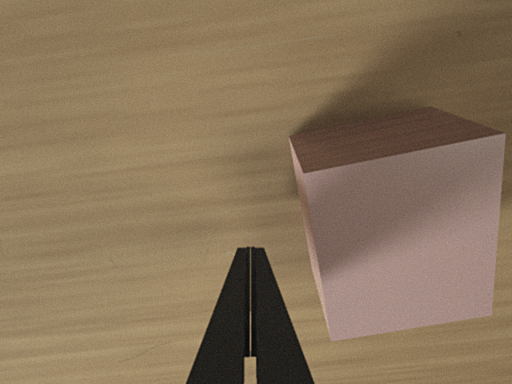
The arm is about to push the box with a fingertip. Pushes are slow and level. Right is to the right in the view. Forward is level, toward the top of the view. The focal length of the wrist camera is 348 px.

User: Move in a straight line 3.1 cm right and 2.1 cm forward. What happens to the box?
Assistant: It slides, and turns clockwise by about 15° (seen from above).
